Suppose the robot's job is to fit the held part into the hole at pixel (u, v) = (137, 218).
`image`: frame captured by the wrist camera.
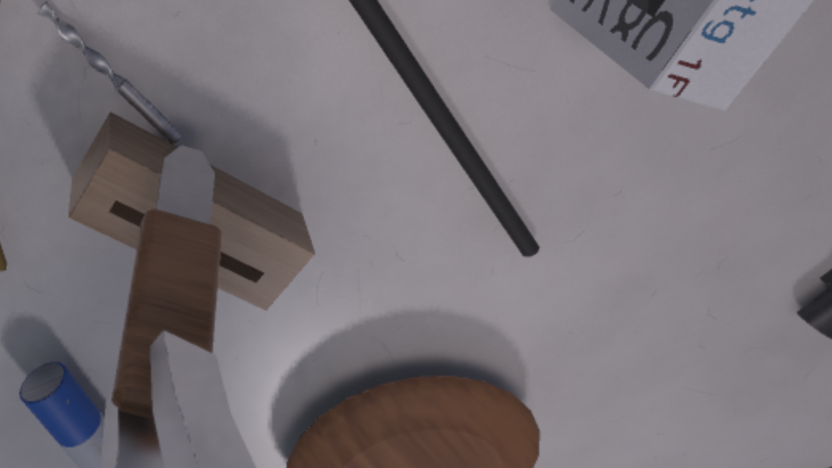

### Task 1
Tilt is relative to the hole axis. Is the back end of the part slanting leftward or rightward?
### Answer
It slants leftward.

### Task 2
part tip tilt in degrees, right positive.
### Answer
9

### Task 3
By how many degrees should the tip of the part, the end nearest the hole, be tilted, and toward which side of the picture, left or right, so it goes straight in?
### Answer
9° to the left

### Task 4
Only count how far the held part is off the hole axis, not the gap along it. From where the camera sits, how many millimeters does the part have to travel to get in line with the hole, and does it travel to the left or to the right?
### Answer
17 mm, to the left

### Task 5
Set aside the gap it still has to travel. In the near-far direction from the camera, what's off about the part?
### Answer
It's too near the camera.

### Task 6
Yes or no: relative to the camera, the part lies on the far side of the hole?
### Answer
No

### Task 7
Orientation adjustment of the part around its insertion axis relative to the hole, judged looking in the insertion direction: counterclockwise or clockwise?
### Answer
clockwise

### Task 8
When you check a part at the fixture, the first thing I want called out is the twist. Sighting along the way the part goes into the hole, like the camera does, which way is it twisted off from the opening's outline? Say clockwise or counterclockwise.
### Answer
counterclockwise

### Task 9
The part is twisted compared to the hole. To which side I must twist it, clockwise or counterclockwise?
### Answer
Clockwise

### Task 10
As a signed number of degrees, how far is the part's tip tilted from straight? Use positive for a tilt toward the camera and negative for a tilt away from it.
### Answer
+11°

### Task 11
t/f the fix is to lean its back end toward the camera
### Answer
true

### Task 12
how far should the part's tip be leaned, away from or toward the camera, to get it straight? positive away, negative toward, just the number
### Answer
+11°

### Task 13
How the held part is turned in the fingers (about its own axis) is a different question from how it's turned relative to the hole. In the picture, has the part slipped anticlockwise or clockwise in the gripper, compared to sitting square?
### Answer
anticlockwise
